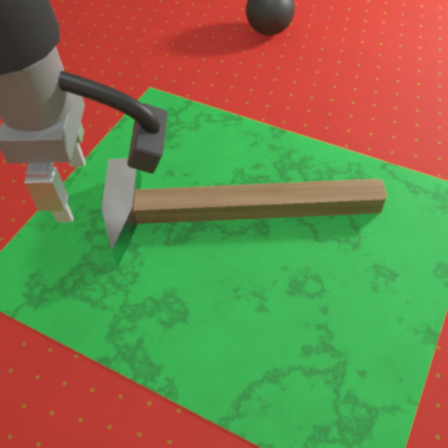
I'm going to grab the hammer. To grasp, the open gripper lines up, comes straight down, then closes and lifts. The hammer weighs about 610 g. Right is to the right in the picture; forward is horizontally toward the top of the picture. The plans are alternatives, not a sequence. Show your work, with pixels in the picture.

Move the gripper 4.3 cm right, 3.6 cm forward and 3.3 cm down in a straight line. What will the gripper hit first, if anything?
Path of the gripper's tip: (72, 191) to (129, 184)
Height above the table: 4.4 cm to 1.1 cm
After 3.1 cm, a finger hits the hammer at (108, 164).
Answer: The hammer

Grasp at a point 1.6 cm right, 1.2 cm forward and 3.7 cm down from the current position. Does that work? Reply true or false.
Open fingertips: (96, 231) and (105, 183)
Their height above the table: 0.6 cm
Way in: a finger hits the hammer at (108, 164).
Answer: false
